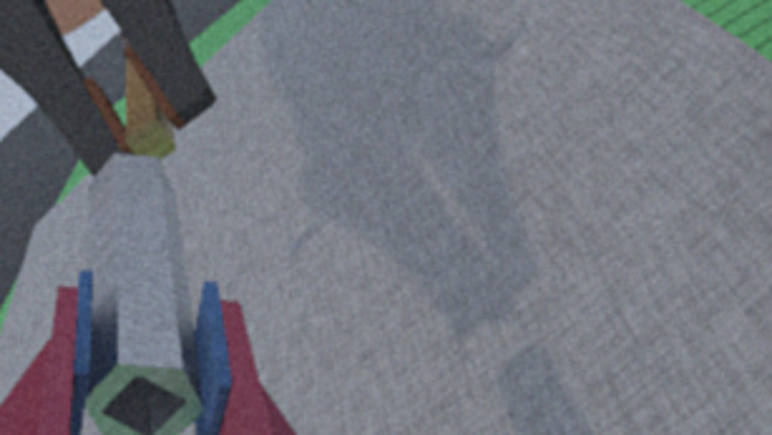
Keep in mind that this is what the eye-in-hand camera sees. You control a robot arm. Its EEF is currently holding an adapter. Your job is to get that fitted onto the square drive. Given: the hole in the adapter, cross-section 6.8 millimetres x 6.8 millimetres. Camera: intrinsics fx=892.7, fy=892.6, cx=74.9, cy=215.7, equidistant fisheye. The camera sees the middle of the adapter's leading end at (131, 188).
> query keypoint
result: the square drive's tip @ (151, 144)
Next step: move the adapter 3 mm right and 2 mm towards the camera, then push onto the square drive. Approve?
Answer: Not yet. Swing the adapter's rear end 6° towards the camera, pivoting on its leading end. Roll it 20° clockwise, as seen from its rear end. Then make that move, and slide it straight on.

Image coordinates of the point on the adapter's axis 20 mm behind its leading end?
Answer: (135, 260)

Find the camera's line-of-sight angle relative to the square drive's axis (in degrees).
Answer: 20

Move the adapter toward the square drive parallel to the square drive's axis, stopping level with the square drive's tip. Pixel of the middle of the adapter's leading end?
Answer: (131, 155)
